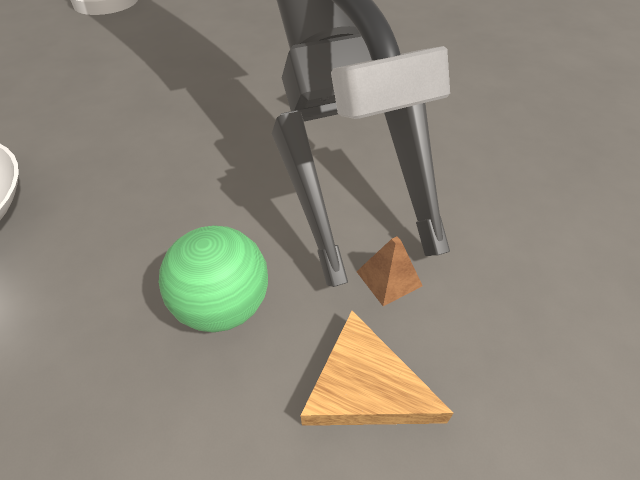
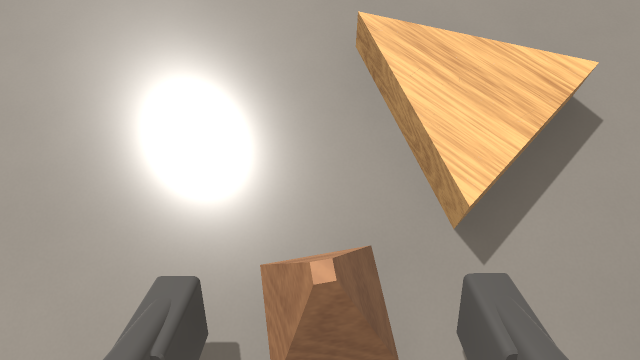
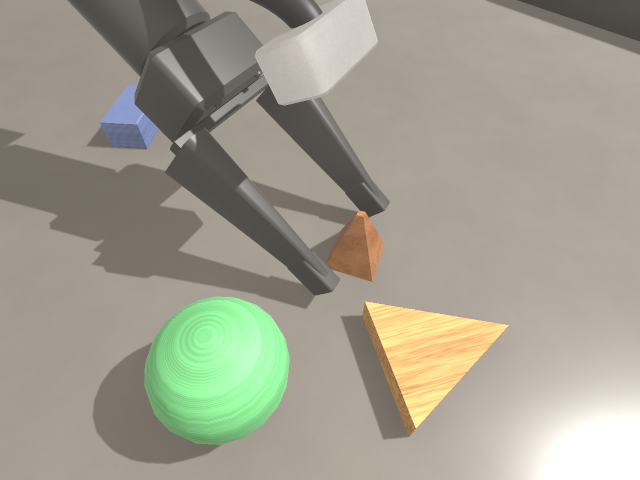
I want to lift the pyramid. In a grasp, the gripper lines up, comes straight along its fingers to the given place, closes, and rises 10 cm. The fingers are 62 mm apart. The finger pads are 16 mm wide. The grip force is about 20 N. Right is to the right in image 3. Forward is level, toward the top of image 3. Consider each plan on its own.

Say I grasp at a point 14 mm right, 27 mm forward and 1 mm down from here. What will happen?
A finger hits the pyramid on the way in.

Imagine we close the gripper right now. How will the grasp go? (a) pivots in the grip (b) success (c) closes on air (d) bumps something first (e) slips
b

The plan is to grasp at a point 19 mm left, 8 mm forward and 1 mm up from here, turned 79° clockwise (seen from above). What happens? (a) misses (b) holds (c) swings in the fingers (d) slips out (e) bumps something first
e
